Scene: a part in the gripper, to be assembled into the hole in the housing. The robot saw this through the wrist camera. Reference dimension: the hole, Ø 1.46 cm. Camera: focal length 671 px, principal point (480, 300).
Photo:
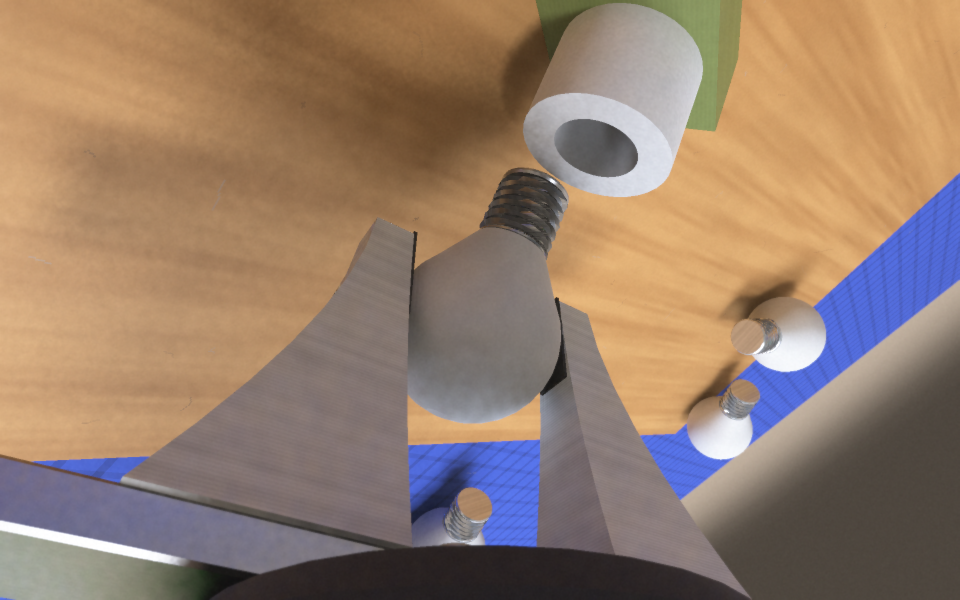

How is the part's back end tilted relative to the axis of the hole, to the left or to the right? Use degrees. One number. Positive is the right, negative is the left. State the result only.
-0.4
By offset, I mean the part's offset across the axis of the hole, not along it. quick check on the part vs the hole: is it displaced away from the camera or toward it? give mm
away from the camera, 16.4 mm
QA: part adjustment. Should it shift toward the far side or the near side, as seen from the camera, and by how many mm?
Near side, 16.4 mm
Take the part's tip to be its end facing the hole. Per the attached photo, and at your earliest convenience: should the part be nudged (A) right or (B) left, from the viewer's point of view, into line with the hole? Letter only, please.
A
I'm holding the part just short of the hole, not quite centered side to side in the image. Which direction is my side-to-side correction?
Rightward.
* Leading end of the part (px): (536, 189)
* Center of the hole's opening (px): (595, 149)
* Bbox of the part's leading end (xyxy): [503, 166, 569, 210]
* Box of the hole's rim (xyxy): [554, 118, 638, 177]
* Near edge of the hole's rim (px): (607, 123)
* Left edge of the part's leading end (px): (503, 175)
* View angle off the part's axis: 58.3 degrees
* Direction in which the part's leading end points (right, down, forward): [0.37, -0.85, 0.36]
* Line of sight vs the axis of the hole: 53.5 degrees
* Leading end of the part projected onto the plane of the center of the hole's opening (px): (538, 183)
